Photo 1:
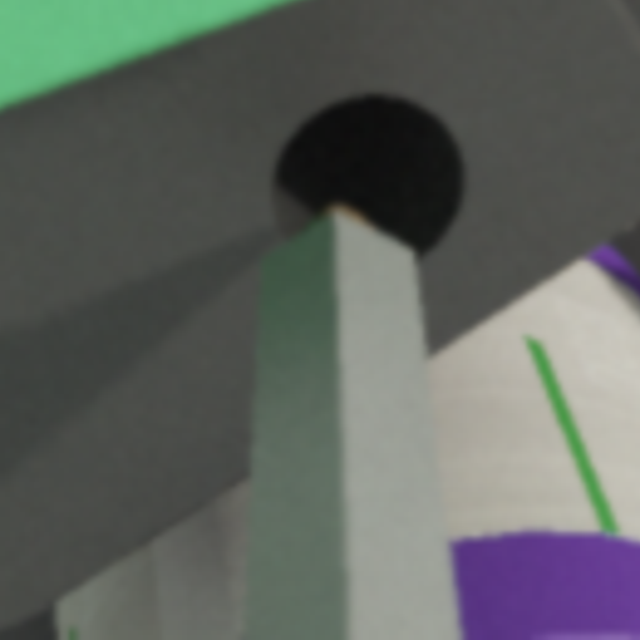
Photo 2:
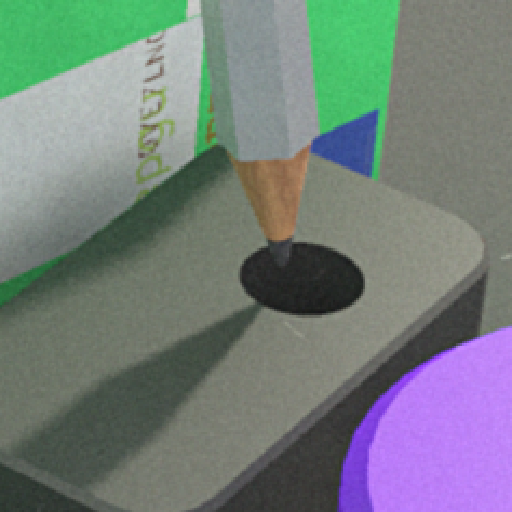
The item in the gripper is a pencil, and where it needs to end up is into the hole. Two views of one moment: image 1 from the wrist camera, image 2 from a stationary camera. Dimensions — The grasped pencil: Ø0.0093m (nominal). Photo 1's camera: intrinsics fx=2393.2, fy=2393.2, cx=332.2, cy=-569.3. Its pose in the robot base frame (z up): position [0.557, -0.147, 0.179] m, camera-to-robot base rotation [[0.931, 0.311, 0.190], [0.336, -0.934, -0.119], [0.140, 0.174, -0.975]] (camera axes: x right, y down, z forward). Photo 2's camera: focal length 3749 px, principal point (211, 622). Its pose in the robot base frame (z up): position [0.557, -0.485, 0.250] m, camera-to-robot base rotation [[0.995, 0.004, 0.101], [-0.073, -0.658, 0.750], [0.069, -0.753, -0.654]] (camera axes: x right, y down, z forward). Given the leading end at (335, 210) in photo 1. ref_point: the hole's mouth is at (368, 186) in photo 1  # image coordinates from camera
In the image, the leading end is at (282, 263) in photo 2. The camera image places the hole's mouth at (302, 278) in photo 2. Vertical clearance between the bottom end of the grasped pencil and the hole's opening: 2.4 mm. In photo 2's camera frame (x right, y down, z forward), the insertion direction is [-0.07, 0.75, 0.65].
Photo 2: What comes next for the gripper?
Swing the pencil's tail end 11° right and 4° toward the camera, pivoting on its leading end. Move the pencil 2.0 mm right and 1.2 mm away from the camera. Then guide it straight in.
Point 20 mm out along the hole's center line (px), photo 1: (428, 373)
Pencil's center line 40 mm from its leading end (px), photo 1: (348, 547)
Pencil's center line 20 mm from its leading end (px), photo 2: (260, 69)
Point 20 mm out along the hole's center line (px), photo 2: (321, 96)
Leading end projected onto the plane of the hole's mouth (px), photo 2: (280, 284)
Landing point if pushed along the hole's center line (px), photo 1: (330, 191)
